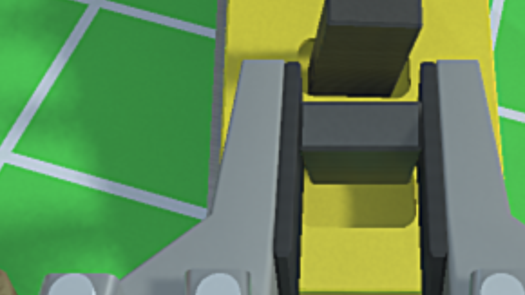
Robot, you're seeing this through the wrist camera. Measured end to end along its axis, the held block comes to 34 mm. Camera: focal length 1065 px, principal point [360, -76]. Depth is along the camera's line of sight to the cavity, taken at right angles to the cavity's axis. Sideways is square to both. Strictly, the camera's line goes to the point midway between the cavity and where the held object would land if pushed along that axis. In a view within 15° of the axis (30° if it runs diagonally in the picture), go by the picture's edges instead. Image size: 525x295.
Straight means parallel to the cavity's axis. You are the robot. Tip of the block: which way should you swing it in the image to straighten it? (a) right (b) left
b
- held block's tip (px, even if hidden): [360, 164]
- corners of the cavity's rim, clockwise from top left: [296, 160], [414, 163], [417, 228], [296, 227]
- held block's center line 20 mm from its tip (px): [360, 143]
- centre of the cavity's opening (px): [356, 194]
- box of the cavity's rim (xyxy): [296, 160, 417, 228]
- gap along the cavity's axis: 16.9 mm
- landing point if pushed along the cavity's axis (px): [346, 193]
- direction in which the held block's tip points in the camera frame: [0.00, 0.35, 0.94]
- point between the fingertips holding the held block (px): [360, 100]
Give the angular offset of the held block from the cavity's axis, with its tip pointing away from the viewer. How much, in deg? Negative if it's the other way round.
+11
